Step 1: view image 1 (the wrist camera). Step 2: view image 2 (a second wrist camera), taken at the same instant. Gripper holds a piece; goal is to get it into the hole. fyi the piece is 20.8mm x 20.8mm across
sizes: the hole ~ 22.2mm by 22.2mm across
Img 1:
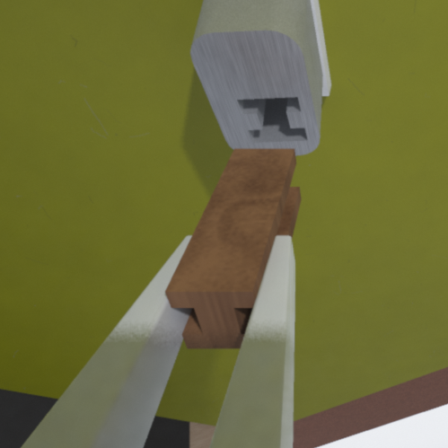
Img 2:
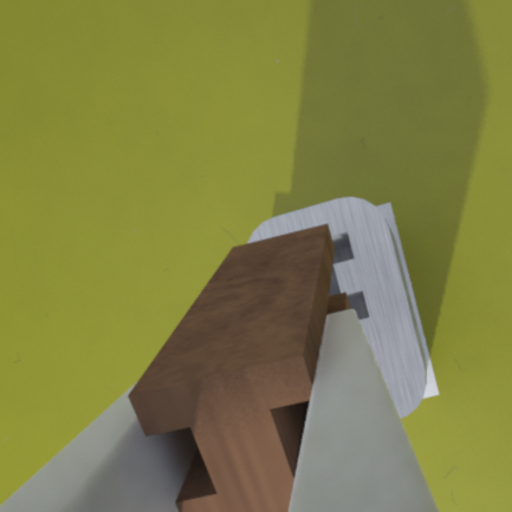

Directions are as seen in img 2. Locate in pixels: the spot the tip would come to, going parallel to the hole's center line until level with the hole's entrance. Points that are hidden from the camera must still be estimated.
[314, 285]
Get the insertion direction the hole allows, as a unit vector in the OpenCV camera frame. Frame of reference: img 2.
[0.11, -0.13, 0.99]
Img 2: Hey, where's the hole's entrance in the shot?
[316, 286]
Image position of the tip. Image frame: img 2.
[293, 282]
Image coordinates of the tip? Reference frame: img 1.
[269, 174]
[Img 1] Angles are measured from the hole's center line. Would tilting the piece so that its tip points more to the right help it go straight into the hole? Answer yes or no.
no
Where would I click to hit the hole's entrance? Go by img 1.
[274, 121]
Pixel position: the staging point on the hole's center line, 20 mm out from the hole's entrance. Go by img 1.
[269, 160]
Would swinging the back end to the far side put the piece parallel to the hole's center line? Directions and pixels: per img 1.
yes
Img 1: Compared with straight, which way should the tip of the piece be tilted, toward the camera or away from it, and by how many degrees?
Toward the camera, 18.0°
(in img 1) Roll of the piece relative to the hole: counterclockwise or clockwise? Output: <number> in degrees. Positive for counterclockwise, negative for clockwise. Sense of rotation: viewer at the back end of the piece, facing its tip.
-1.9
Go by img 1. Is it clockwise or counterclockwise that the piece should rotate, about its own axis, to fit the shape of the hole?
counterclockwise
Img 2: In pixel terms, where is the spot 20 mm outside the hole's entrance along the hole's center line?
[301, 284]
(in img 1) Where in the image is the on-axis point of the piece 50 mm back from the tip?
[237, 266]
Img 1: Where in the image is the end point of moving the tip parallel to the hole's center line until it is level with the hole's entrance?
[275, 121]
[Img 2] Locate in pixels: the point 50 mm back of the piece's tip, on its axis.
[264, 379]
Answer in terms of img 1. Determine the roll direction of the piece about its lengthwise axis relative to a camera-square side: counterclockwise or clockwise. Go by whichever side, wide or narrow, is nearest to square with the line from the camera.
counterclockwise
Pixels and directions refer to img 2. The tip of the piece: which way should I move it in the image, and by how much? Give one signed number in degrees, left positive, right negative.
-5.8°
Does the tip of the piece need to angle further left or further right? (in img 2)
Further right
